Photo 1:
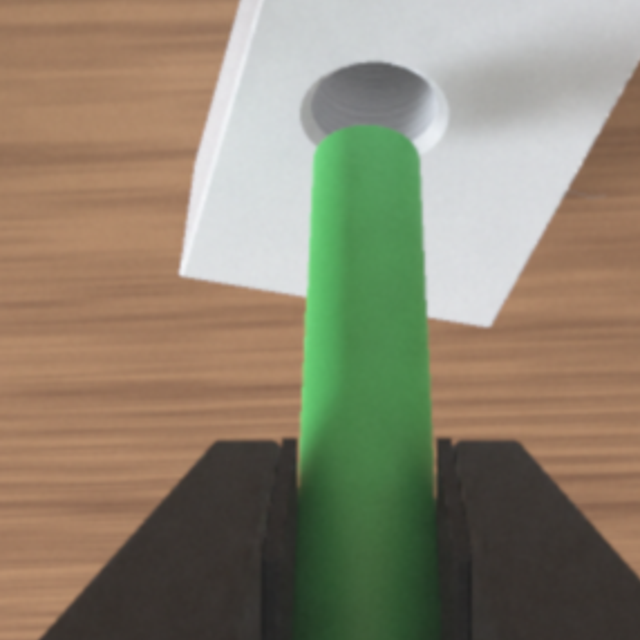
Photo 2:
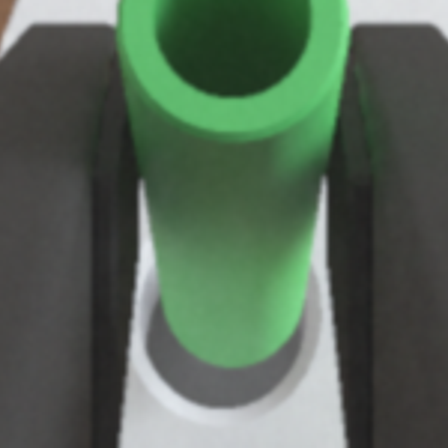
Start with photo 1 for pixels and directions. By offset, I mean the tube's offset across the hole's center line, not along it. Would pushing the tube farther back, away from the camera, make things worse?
Yes
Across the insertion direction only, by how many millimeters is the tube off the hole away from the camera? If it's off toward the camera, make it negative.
+1 mm
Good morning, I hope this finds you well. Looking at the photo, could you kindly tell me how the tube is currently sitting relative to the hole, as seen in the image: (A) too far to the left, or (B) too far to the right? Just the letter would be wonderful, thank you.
A
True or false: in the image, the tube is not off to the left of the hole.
False
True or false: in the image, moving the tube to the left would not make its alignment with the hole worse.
False
